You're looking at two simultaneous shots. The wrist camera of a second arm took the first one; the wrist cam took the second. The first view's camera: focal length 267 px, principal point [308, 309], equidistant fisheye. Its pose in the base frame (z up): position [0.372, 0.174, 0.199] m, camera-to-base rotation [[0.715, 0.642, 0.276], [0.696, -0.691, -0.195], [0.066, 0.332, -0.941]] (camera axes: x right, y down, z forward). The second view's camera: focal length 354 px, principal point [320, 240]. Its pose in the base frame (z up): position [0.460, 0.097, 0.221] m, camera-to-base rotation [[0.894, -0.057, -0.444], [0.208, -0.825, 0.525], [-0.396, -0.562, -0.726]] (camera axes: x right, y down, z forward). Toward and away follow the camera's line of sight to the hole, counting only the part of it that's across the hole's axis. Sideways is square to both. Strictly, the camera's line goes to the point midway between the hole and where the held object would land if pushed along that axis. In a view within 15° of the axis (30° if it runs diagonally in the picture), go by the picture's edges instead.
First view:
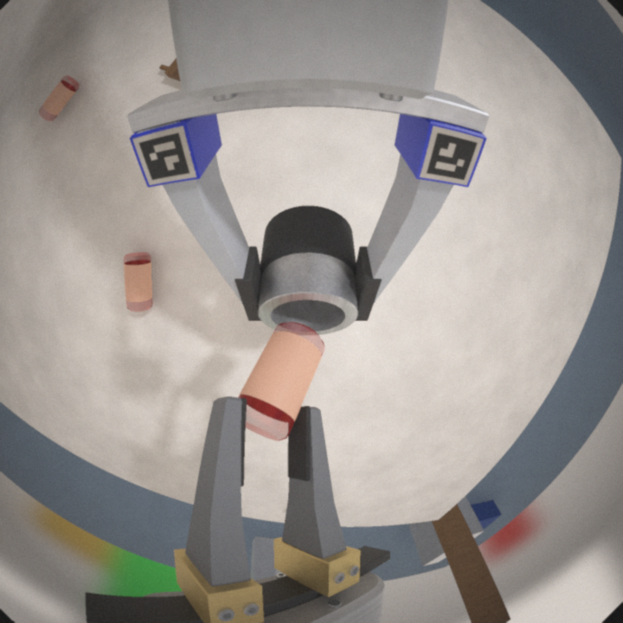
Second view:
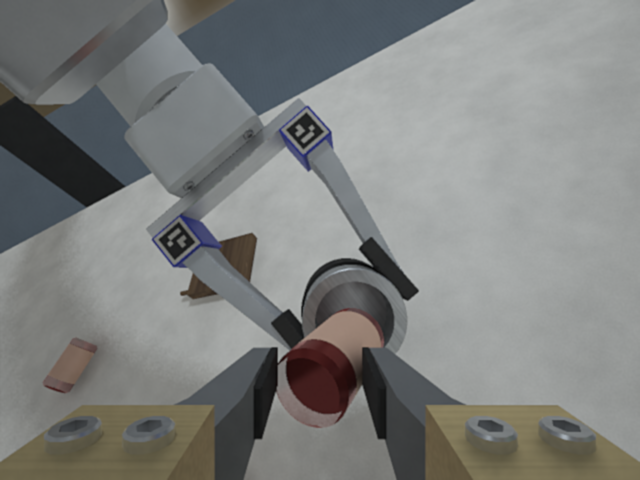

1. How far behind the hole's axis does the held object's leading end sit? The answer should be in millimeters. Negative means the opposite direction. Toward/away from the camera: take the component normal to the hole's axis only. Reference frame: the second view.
3
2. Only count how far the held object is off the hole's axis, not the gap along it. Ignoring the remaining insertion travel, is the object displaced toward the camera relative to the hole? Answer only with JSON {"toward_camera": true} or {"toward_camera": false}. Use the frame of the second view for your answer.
{"toward_camera": false}
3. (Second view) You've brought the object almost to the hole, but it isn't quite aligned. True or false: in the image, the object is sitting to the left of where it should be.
True
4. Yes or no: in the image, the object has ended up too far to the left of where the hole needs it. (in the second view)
Yes
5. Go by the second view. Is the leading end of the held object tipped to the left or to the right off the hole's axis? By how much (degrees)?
right, 24°
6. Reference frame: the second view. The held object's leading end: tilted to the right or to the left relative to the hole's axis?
right
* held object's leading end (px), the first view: [301, 336]
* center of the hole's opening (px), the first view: [307, 317]
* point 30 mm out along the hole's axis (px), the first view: [307, 386]
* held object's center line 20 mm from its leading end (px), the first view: [282, 375]
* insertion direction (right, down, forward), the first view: [0.01, -0.89, 0.45]
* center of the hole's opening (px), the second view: [354, 321]
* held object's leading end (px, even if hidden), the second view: [355, 335]
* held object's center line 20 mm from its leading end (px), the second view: [337, 356]
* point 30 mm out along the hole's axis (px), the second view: [363, 343]
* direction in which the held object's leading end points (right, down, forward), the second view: [0.39, -0.10, 0.91]
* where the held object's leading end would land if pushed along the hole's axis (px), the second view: [353, 330]
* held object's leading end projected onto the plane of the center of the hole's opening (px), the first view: [301, 320]
